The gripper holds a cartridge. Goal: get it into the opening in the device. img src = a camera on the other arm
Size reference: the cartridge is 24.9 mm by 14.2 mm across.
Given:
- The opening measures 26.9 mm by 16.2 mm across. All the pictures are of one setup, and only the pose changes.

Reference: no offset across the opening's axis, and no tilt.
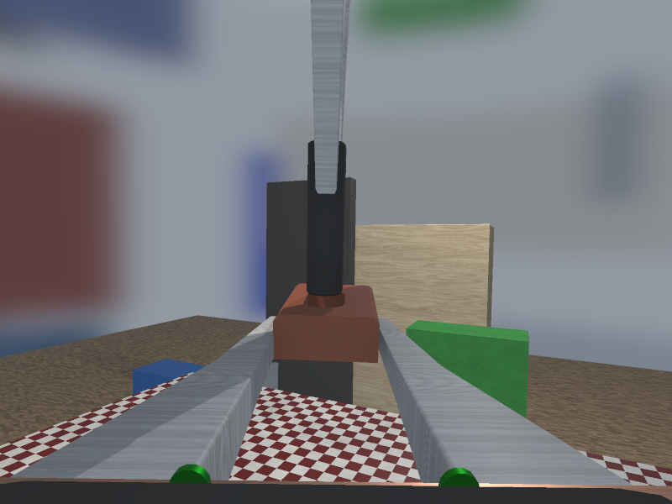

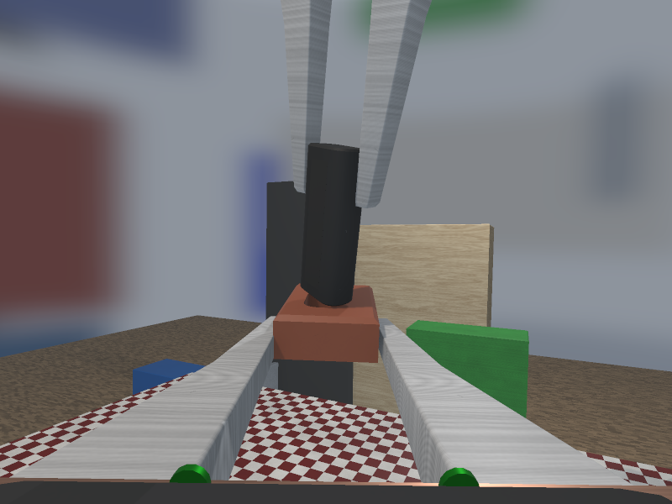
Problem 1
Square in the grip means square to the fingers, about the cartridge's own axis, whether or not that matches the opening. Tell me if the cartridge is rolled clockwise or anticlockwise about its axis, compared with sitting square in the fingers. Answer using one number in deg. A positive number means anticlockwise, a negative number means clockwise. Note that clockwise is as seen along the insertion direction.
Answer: -15
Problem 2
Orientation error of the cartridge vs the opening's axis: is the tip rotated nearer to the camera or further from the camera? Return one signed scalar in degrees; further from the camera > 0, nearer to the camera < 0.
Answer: 11
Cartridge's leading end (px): (325, 293)

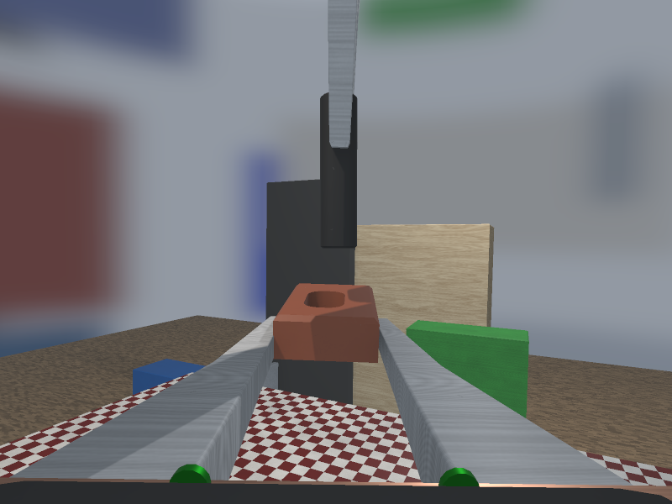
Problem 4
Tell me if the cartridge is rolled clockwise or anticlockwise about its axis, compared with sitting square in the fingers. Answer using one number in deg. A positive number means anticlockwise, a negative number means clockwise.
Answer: 0
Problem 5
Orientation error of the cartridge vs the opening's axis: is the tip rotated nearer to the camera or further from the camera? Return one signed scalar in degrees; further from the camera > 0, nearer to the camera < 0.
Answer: -7
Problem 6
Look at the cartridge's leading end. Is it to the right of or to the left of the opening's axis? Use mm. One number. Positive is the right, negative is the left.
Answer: 5
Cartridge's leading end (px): (339, 248)
